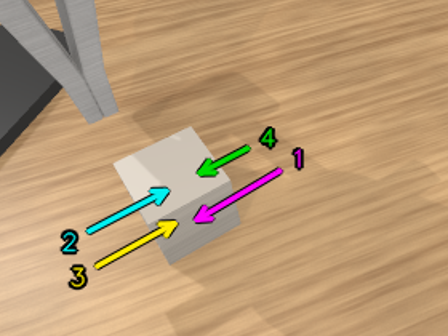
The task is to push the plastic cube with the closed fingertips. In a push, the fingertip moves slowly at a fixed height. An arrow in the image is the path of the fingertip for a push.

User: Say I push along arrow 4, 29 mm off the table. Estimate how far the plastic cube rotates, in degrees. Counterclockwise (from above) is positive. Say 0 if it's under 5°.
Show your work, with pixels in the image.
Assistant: The push goes from (247, 148) to (200, 172).
In the image, it goes mostly left.
The center of mass is at (180, 195). Projected to the push's height, it's at (176, 184).
The push's line passes through the center of mass.
Pushing left, through the center of mass, slides it with almost no turn.
Answer: 0
